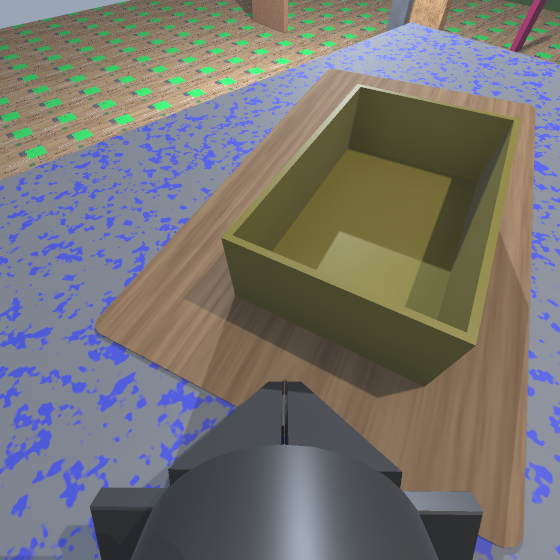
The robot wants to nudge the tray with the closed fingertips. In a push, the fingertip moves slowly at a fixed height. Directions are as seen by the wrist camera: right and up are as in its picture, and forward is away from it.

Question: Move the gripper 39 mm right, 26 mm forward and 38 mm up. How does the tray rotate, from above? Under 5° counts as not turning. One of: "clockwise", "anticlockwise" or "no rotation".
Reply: no rotation

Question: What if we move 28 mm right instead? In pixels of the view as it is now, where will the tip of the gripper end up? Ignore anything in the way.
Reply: (346, 388)

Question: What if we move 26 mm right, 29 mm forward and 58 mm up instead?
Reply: (330, 263)

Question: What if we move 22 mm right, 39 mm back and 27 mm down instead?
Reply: (355, 512)
